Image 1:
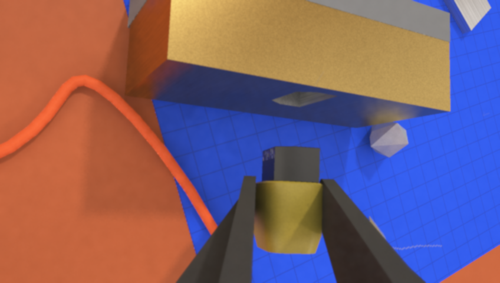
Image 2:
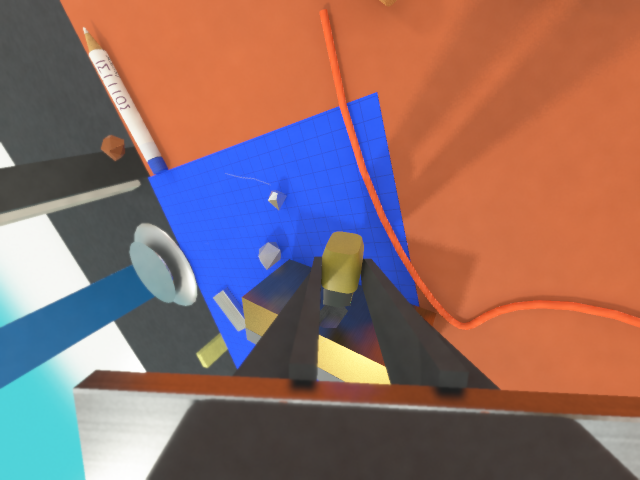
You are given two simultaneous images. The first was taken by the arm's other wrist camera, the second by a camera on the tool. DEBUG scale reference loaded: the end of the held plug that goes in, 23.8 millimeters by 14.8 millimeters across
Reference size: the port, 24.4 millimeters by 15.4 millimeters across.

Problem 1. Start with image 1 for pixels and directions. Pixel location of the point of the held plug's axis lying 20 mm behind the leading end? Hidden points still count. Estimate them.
[286, 205]
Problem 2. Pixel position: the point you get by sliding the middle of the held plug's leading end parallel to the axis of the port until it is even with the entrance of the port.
[290, 96]
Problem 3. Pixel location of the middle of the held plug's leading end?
[288, 149]
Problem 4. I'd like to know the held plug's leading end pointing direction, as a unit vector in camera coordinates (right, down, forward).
[0.04, -0.99, 0.12]
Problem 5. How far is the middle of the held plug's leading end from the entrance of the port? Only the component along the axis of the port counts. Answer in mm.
20 mm
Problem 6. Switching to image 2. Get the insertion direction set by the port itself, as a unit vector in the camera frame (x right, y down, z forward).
[-0.02, 0.88, 0.48]
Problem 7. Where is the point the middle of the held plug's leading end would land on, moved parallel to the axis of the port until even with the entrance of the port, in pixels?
[338, 318]
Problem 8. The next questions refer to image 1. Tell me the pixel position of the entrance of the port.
[300, 99]
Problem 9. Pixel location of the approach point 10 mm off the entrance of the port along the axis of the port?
[300, 125]
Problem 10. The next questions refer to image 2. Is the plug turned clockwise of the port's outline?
No.
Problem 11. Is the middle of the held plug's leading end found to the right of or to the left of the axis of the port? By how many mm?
right, 4 mm
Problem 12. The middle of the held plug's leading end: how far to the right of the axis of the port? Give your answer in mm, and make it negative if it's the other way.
4
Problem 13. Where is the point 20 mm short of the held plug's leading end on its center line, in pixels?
[342, 266]
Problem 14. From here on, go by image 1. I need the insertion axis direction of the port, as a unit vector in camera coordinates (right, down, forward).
[0.04, -0.99, 0.12]
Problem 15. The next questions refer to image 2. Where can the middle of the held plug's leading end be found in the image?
[340, 293]
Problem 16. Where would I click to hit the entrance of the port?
[331, 314]
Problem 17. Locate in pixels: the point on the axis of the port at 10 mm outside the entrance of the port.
[332, 302]
